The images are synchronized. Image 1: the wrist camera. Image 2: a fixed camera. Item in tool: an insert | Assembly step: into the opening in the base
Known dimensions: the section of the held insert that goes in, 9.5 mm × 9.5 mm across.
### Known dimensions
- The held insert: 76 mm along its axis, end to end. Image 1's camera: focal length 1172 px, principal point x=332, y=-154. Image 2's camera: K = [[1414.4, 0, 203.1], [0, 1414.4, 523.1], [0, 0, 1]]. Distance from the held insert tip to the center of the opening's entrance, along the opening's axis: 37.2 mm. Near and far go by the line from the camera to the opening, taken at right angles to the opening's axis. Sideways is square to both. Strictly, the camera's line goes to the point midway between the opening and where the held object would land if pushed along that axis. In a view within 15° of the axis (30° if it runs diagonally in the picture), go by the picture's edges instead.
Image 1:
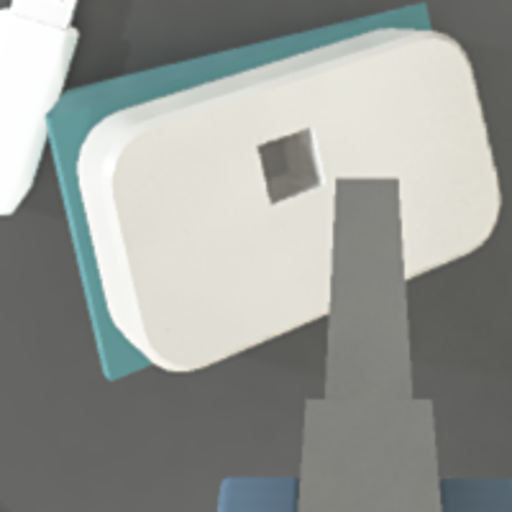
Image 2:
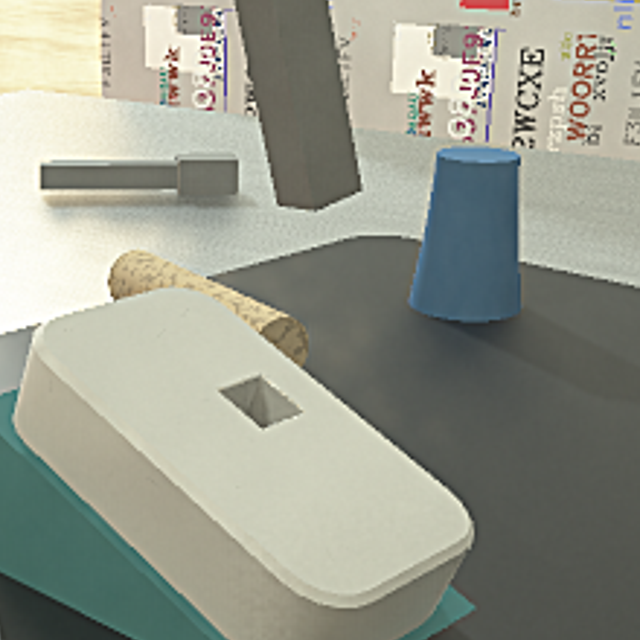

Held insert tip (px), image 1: x=367, y=206
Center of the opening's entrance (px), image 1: x=291, y=165
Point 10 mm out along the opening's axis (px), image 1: x=314, y=173
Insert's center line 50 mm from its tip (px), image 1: x=369, y=433
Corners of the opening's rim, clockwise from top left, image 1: x=257, y=146, x=311, y=127, x=324, y=185, x=271, y=205
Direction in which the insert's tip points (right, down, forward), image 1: [0.02, -0.20, 0.98]
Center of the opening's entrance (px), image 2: x=261, y=400
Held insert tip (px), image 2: x=319, y=198
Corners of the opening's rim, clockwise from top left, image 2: x=218, y=389, x=261, y=374, x=304, y=411, x=262, y=427
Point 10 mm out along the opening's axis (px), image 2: x=280, y=353
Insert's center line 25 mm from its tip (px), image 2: x=287, y=33
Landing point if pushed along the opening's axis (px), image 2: x=247, y=388
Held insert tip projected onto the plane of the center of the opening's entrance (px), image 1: x=273, y=171

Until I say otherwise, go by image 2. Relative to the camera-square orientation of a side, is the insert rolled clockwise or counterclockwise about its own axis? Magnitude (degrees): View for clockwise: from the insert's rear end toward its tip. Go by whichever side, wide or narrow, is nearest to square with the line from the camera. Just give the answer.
Counterclockwise, 36°

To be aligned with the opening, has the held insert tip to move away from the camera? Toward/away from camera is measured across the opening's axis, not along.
No

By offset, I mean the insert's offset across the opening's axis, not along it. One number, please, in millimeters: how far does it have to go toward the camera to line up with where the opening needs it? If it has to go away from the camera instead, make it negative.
+2.0 mm

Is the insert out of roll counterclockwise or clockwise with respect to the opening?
Clockwise

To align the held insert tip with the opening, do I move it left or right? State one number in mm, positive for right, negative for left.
3.0

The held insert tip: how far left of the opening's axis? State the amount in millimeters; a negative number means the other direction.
3.0

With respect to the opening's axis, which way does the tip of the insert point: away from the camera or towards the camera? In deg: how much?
Towards, 7°

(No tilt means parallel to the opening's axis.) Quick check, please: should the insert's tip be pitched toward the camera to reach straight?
No

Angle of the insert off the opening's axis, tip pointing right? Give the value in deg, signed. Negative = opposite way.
32

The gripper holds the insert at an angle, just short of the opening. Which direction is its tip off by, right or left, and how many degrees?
Right, 32 degrees

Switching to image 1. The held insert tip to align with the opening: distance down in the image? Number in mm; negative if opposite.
-2.0

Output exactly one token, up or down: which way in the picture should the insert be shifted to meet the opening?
up
